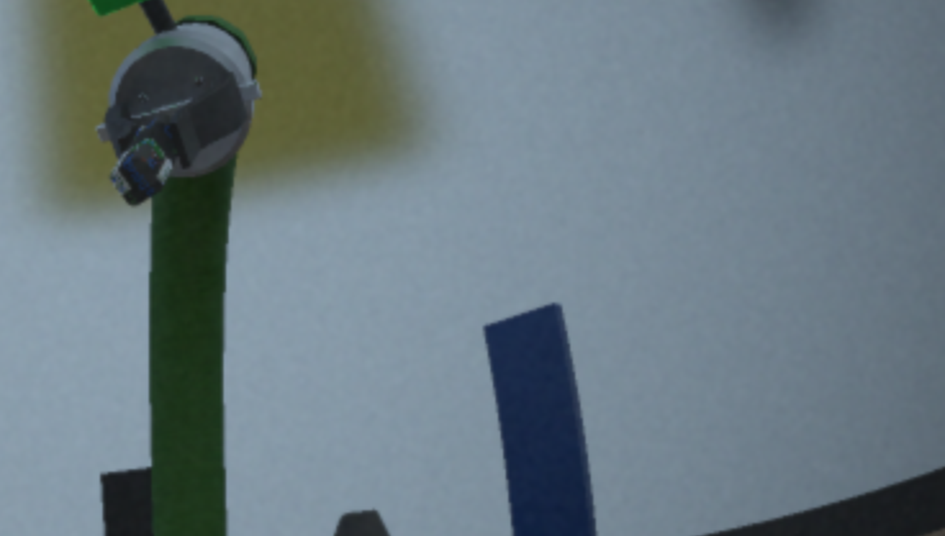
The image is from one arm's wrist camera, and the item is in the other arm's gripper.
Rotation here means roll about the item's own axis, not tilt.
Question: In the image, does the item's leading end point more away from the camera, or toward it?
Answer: Toward
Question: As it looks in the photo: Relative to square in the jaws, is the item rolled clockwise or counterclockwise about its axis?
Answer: Counterclockwise
